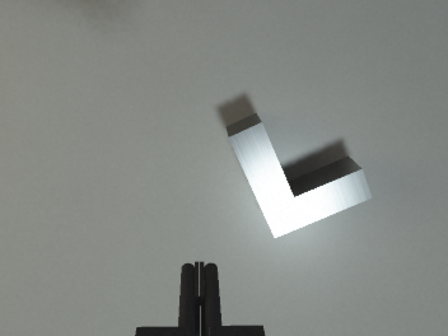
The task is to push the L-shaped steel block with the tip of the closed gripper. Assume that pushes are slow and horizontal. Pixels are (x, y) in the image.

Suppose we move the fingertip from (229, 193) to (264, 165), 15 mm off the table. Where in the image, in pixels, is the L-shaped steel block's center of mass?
(289, 181)

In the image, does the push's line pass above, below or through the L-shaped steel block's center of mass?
Above it

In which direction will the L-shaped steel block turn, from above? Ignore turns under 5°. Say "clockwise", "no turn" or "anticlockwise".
clockwise
